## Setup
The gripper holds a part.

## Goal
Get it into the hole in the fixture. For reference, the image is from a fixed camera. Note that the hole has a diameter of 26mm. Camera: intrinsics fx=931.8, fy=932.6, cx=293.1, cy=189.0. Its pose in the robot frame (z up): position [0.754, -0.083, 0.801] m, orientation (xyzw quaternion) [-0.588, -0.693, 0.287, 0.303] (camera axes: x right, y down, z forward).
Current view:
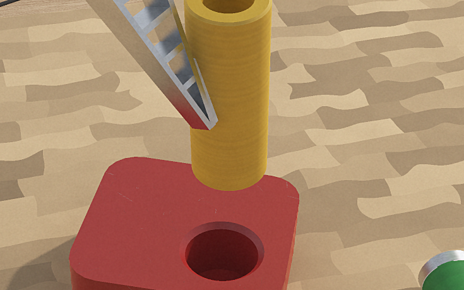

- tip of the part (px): (229, 164)
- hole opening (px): (221, 250)
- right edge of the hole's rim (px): (258, 251)
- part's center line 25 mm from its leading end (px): (228, 105)
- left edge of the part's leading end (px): (191, 163)
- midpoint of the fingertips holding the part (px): (232, 98)
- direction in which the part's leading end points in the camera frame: [-0.04, 0.70, 0.71]
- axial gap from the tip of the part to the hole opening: 38.0 mm
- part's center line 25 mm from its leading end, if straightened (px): (232, 101)
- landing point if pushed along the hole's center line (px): (225, 247)

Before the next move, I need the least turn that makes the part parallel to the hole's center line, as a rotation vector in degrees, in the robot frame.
[-2, -5, 0]

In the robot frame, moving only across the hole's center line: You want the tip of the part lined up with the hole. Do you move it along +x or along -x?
+x

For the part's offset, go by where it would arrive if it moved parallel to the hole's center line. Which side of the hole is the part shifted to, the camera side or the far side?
The far side, 1.7 mm.

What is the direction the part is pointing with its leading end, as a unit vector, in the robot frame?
[-0.09, 0.03, -1.00]

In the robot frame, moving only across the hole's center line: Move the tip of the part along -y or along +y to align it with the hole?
-y

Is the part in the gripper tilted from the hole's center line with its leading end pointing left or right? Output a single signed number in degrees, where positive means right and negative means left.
2

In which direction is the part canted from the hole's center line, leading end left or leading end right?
right

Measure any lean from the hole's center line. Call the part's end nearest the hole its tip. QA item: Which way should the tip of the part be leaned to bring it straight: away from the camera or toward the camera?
The tip should be leaned 5° toward the camera.
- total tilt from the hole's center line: 5°
